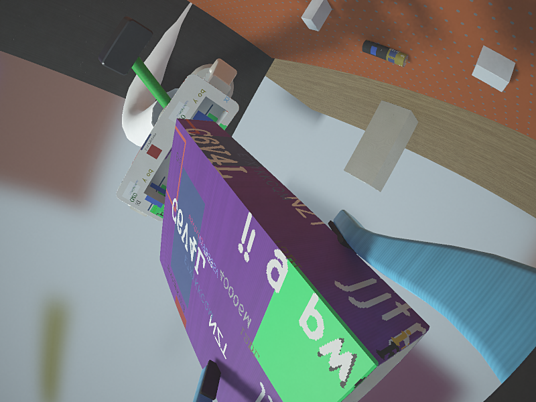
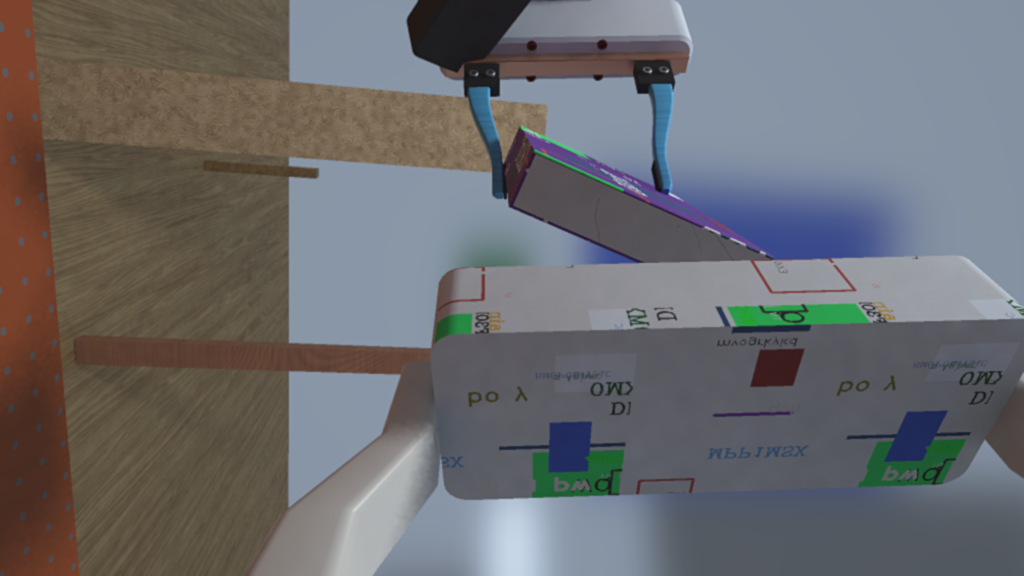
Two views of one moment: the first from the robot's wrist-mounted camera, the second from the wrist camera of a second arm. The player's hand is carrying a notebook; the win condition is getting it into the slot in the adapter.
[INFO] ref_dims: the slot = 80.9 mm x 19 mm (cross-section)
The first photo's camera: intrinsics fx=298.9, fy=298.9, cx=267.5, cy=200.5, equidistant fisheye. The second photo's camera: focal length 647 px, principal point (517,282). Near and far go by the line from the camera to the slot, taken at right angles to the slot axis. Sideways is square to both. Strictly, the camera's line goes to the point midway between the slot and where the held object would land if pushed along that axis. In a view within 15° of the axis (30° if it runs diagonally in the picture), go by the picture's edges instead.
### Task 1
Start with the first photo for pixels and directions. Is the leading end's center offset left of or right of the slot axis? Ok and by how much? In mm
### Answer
left, 1 mm

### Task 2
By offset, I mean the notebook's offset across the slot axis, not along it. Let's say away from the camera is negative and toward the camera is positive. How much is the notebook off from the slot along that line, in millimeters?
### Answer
-7 mm

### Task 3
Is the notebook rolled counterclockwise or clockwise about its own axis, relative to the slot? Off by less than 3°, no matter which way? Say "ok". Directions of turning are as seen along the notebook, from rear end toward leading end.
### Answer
counterclockwise

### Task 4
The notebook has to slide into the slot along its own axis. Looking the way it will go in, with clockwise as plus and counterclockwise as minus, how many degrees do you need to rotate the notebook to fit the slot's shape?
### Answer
+25°

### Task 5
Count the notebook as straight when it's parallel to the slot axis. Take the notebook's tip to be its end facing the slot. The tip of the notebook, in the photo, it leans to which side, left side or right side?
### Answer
left

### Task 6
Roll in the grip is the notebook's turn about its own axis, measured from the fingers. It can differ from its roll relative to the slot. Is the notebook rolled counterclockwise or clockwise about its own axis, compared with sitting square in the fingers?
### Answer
counterclockwise

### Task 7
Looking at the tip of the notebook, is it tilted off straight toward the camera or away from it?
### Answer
Toward

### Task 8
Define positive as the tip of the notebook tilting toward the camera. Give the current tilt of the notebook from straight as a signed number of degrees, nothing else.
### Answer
9

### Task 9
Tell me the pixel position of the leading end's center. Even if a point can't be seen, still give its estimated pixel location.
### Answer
(182,196)

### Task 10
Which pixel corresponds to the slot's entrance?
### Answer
(183,152)

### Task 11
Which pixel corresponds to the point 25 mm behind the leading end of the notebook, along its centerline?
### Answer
(197,226)

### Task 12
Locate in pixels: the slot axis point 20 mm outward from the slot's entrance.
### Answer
(183,160)

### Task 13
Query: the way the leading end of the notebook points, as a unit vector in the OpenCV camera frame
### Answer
[-0.48, -0.52, 0.71]

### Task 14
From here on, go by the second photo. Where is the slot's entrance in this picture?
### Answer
(676,370)

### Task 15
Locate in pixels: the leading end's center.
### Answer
(644,233)

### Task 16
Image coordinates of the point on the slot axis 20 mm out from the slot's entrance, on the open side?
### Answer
(656,313)

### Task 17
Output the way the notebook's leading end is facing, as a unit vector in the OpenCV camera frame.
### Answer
[0.03, 0.29, -0.96]

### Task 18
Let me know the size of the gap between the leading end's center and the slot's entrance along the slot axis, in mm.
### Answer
63 mm

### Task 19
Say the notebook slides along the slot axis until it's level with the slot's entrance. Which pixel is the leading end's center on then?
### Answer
(702,379)

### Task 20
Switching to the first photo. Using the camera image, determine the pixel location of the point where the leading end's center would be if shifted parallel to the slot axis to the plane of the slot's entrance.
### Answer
(182,161)
